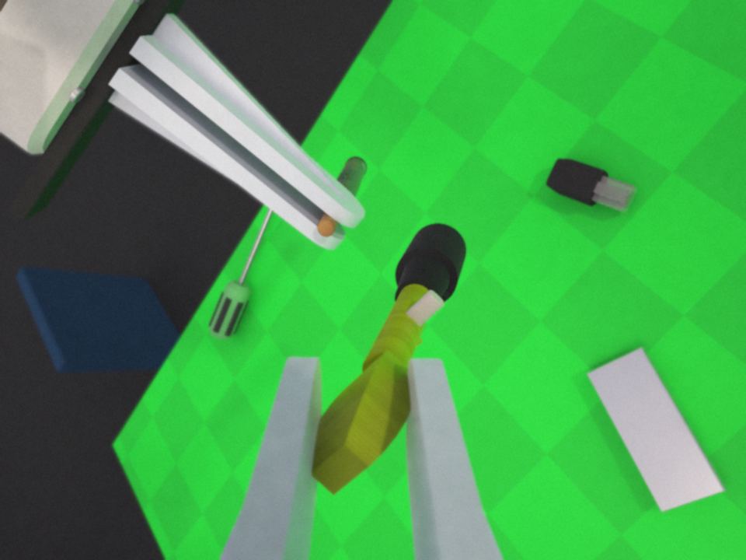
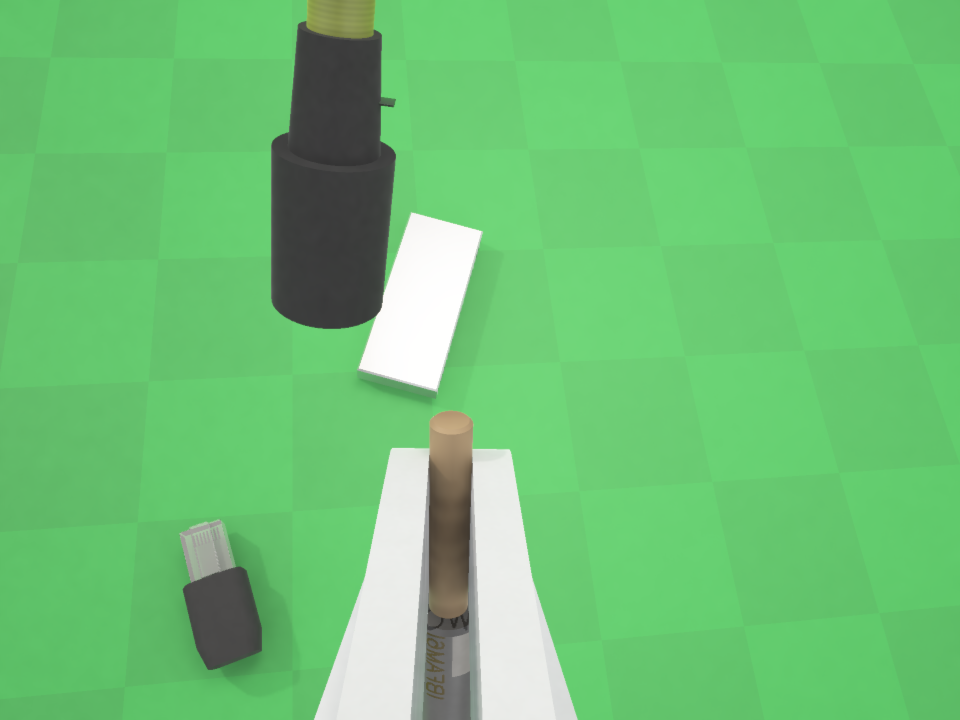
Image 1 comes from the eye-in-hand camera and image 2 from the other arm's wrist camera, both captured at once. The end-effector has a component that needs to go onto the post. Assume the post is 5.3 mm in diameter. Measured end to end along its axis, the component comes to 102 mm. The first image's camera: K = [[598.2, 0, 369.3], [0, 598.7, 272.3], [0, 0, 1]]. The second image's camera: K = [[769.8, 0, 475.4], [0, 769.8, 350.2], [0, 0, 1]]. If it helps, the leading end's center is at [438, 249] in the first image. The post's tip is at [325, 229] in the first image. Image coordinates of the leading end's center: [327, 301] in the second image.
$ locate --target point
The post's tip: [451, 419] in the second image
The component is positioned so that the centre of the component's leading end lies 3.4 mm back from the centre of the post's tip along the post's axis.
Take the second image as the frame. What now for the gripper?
Tilt the component's rear end 6° left and 8° away from the camera, pivoting on its leading end. Shift the component 1.59 cm right and 3.05 cm toward the camera. Then slide it straight on.
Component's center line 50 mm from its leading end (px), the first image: [406, 319]
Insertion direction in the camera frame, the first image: [0.07, -0.35, 0.93]
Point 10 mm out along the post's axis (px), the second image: [452, 343]
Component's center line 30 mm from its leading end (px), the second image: [336, 100]
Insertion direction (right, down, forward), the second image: [-0.03, 0.90, 0.43]
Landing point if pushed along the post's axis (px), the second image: [328, 322]
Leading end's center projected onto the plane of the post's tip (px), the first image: [438, 246]
